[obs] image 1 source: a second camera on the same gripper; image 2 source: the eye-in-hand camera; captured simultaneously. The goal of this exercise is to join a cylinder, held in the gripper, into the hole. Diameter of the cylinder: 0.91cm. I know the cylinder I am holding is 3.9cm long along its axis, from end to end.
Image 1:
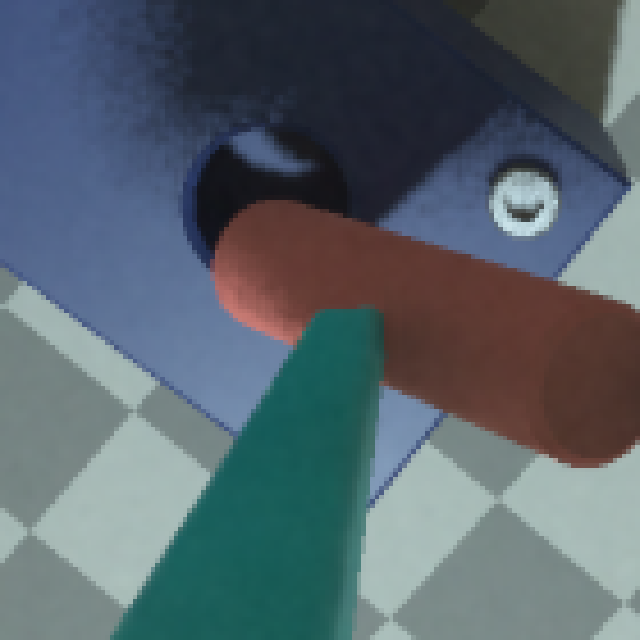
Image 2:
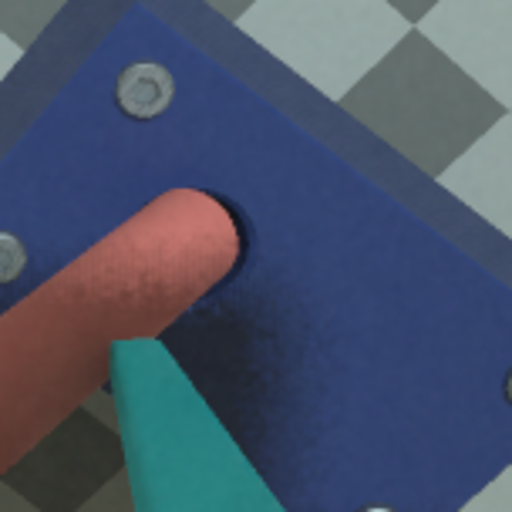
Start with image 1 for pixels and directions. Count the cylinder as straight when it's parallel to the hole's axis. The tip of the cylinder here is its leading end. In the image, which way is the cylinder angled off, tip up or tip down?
Tip down
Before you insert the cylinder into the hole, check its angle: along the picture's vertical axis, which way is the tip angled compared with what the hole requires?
Down
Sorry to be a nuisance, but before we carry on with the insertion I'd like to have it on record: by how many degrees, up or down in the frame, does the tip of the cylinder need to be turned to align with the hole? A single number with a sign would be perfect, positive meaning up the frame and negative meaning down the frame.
+2.2°
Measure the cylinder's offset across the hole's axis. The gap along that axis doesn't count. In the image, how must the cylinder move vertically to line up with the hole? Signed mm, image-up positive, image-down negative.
+3.2 mm
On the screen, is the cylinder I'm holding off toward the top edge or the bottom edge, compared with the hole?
bottom
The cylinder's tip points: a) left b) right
a
